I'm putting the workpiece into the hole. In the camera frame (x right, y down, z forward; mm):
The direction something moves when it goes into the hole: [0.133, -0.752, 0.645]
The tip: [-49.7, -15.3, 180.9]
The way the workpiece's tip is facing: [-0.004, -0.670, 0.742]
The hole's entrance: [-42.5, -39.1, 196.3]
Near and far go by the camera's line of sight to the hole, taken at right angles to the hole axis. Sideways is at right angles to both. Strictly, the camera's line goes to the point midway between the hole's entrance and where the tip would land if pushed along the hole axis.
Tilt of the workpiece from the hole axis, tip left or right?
Left
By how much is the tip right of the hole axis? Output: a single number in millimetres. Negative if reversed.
-1.3
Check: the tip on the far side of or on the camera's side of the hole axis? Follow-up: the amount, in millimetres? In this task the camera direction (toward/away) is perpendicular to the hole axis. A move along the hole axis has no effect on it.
Far side, 5.0 mm
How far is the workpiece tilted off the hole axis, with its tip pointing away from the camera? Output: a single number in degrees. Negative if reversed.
10
